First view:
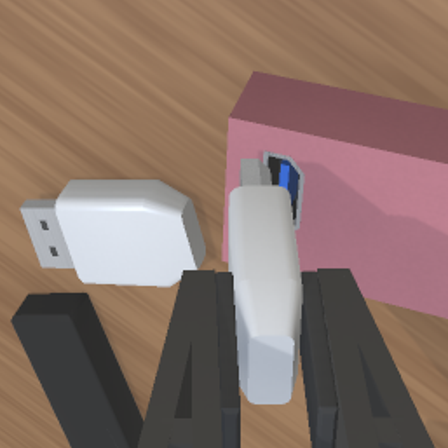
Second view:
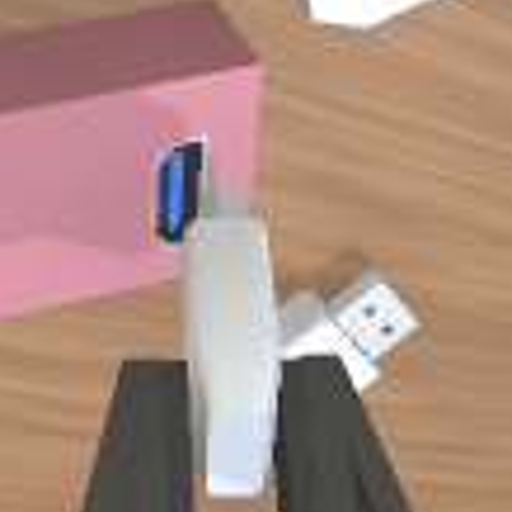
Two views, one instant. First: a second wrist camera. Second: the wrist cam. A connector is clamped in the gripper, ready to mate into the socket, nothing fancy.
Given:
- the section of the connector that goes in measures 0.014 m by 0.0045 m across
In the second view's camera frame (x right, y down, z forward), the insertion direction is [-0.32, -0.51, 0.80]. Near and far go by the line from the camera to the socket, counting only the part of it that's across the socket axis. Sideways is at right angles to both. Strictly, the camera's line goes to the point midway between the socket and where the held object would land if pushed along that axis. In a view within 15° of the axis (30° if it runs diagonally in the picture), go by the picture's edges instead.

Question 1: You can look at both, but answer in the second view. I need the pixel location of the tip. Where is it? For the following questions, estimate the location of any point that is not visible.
[218, 231]
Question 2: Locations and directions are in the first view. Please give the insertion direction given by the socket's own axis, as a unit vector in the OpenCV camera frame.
[0.34, -0.45, 0.83]
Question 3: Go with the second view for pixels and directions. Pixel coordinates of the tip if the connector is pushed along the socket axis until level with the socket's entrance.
[204, 208]
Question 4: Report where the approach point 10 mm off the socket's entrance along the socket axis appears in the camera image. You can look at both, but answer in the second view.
[211, 252]
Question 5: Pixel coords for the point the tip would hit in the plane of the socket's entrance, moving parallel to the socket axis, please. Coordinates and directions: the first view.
[261, 177]
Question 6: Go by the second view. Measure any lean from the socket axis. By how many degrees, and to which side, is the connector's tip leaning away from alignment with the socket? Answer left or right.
16 degrees, right
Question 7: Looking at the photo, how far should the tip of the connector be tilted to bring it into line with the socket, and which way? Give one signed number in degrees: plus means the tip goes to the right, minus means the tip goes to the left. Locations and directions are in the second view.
-16°
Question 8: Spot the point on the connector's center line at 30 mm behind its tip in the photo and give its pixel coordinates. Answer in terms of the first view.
[268, 350]
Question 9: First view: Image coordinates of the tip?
[254, 193]
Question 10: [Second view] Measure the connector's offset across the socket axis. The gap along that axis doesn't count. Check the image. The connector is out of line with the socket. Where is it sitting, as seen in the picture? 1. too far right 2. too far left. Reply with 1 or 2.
1
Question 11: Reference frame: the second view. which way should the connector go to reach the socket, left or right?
left
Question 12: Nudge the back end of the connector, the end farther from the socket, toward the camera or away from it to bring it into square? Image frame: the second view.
Away from it
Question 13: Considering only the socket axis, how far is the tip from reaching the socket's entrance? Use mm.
4.1 mm
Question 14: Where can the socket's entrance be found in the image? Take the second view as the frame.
[178, 196]
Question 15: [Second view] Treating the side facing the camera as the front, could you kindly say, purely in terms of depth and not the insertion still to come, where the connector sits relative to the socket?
Behind it
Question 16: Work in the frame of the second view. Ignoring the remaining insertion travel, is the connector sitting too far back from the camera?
Yes.
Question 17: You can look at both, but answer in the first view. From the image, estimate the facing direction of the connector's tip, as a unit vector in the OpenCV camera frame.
[0.01, -0.51, 0.86]
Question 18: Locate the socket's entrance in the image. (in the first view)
[281, 196]
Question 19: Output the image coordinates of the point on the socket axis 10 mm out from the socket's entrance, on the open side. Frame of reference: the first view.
[264, 237]
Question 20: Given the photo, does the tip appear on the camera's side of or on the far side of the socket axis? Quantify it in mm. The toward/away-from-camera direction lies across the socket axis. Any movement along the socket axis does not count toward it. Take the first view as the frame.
Camera's side, 1.8 mm
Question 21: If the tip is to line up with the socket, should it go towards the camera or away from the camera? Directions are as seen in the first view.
Away
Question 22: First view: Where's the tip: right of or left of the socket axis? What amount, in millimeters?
Left, 4.0 mm
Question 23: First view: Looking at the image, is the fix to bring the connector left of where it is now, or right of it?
The fix is to bring it right.
